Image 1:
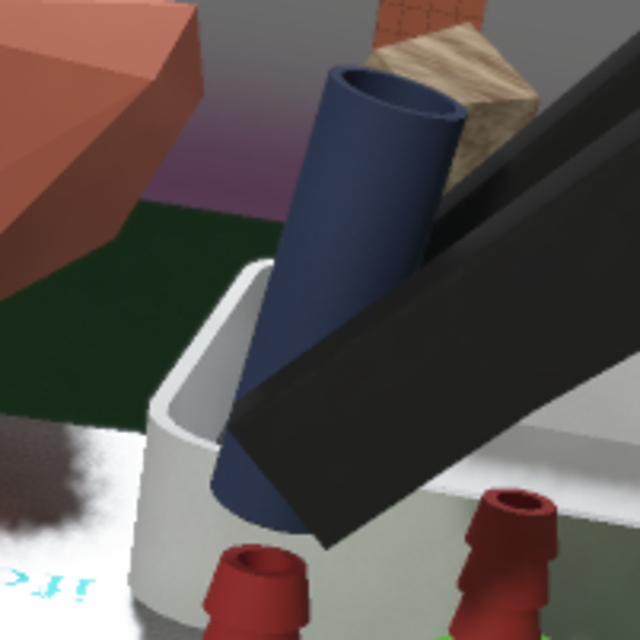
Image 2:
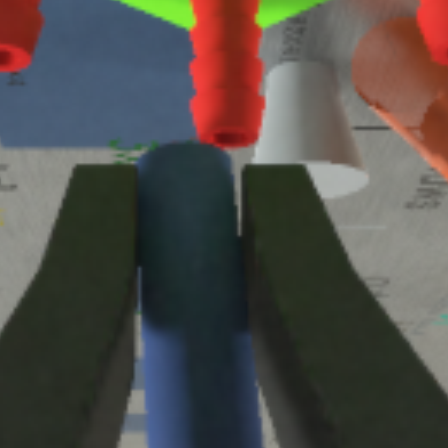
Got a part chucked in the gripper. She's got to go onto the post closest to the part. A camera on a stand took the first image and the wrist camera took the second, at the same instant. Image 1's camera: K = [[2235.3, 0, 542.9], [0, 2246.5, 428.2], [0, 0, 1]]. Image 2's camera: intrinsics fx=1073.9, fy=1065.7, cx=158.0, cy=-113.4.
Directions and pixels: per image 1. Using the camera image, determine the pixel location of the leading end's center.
(275, 503)

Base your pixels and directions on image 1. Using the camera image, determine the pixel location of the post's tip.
(264, 560)

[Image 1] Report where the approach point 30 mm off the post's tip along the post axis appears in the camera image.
(309, 254)

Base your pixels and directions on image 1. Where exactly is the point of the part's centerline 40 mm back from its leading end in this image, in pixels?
(391, 115)

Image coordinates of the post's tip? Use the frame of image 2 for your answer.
(229, 138)

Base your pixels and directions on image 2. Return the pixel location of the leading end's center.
(182, 163)

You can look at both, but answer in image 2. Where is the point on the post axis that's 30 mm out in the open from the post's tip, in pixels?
(235, 376)

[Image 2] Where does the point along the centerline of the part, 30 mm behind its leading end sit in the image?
(202, 400)

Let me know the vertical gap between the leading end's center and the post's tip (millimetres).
3.6 mm

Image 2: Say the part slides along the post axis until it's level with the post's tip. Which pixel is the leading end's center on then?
(182, 137)

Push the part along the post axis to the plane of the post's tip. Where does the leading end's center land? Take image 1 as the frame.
(270, 537)

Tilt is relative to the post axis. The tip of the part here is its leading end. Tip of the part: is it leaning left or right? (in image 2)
Left.

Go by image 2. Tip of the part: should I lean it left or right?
Right.

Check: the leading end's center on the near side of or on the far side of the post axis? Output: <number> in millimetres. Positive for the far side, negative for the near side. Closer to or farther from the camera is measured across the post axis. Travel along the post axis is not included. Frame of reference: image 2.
-0.4

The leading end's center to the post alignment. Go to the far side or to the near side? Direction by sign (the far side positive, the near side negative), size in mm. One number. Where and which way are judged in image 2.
0.4

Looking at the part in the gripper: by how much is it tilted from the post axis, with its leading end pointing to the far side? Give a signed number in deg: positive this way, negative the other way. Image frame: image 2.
7

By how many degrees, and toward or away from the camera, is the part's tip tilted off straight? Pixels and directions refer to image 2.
7 degrees, away from the camera.
